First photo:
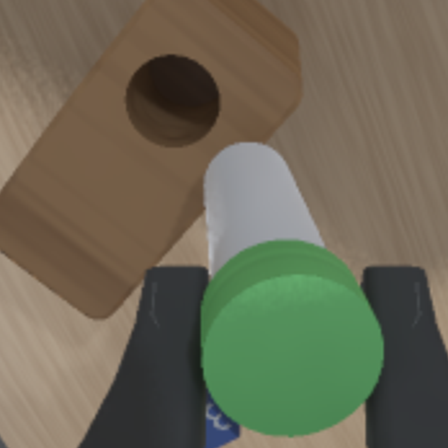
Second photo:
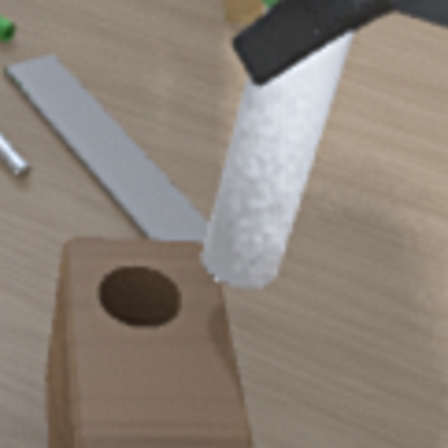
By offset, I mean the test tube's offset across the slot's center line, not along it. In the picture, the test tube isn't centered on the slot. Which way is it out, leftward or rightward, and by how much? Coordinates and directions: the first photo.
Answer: Rightward, 15.7 mm

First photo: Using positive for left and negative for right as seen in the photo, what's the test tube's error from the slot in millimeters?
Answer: -15.7 mm

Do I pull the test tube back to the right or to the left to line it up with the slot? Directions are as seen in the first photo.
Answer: left

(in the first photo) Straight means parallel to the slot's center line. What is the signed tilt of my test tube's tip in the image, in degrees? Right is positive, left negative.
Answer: -5°

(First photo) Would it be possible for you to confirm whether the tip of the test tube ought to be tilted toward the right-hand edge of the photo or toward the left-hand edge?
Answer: It ought to be tilted toward the right-hand edge.

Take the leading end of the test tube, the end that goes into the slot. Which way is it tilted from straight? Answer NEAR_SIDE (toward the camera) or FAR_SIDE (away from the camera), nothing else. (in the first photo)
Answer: FAR_SIDE

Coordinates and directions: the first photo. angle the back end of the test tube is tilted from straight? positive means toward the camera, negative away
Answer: +7°

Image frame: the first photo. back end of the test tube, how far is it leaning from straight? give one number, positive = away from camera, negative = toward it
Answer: -7°

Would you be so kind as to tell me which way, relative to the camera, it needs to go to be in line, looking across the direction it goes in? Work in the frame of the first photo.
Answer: Toward the camera

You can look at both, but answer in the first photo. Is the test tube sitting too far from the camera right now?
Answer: Yes

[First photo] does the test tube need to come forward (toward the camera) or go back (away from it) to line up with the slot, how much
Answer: forward, 7.1 mm
